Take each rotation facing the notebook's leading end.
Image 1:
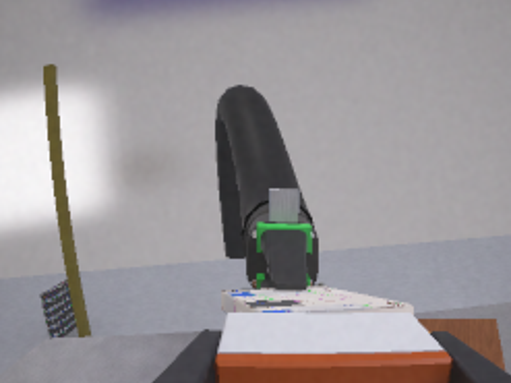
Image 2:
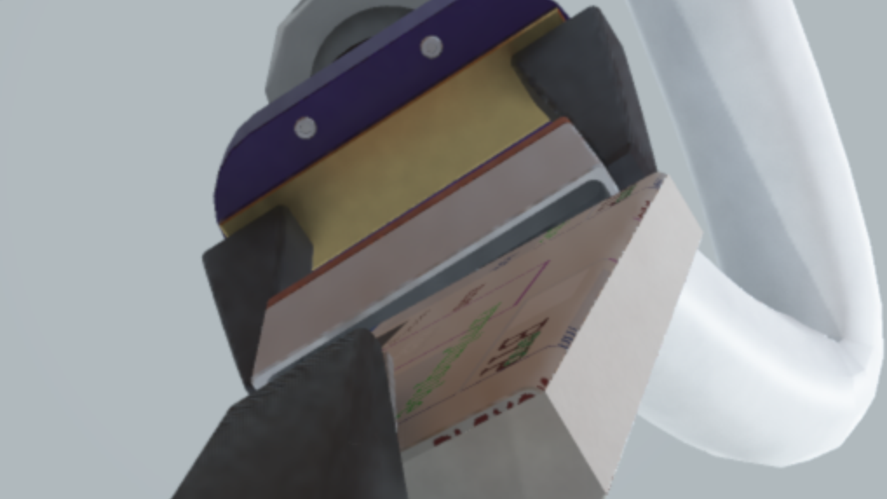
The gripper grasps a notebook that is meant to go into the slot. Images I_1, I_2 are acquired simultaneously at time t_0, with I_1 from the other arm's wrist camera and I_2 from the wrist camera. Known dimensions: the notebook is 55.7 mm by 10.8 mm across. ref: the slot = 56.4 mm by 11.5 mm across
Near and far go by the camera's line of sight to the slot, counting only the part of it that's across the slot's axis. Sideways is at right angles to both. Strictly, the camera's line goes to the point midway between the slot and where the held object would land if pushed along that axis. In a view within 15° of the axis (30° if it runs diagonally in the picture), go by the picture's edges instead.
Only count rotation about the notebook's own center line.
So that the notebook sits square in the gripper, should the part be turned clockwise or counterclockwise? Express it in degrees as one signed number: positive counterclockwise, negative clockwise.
1

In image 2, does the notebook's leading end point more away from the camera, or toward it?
Away
